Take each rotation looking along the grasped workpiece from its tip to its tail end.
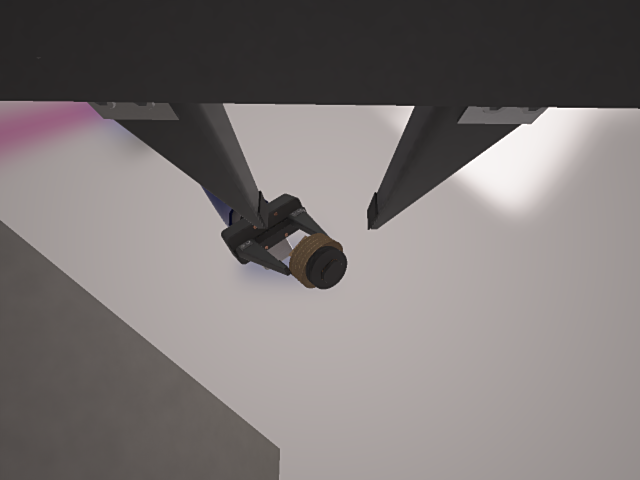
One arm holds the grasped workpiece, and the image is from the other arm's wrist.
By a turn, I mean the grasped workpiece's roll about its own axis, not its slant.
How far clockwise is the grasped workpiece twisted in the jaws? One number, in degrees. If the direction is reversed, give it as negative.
-18
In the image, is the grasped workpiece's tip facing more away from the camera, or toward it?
toward
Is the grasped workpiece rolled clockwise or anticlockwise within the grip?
anticlockwise
